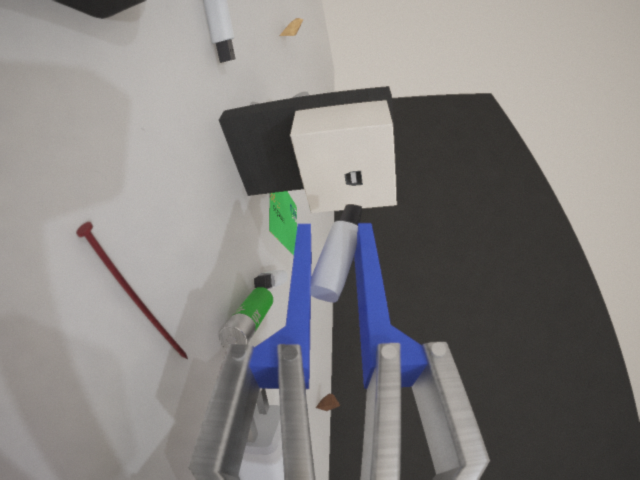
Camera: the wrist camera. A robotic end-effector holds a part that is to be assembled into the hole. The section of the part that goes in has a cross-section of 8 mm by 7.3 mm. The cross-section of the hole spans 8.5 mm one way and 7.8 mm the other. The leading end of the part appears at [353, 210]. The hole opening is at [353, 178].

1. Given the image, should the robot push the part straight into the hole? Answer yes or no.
No. Swing the part's back end 15.7 deg to the right, pivoting on its tip. Twist it 9.8 deg anticlockwise, as seen from its back end. Shift the part 1 mm to the right and 1 mm further from the camera. Then guide it straight in.
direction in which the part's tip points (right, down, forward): [0.31, -0.74, 0.60]
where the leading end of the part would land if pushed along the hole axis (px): [352, 177]
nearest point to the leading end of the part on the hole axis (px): [354, 211]
